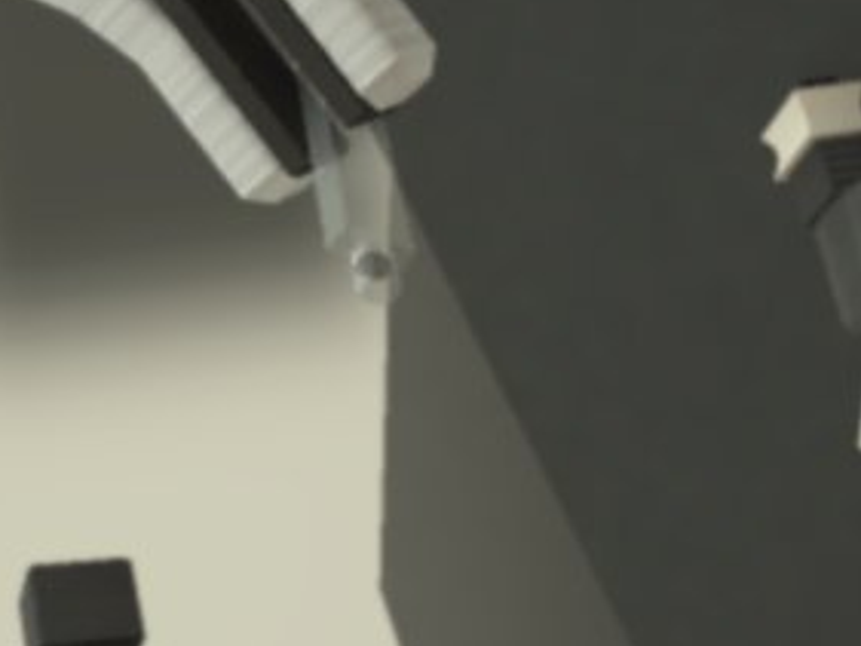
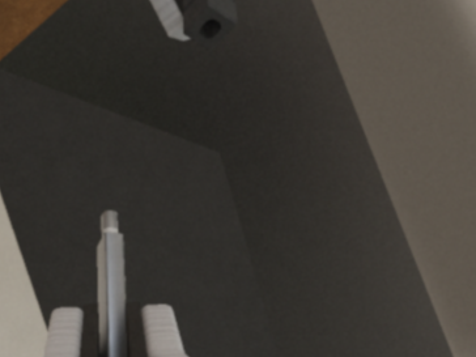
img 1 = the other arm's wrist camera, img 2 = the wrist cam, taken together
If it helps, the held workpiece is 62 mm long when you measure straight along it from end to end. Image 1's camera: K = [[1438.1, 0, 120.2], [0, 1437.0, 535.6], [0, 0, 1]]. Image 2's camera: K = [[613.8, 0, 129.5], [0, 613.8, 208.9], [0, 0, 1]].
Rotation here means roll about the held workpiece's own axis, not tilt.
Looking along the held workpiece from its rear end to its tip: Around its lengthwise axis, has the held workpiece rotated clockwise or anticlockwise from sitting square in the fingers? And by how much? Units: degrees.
clockwise, 13°

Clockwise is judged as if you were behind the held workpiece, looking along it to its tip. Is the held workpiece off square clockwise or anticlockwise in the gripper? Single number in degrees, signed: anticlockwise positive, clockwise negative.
-13

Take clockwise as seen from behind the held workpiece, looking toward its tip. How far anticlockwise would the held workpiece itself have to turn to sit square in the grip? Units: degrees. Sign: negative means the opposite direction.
13
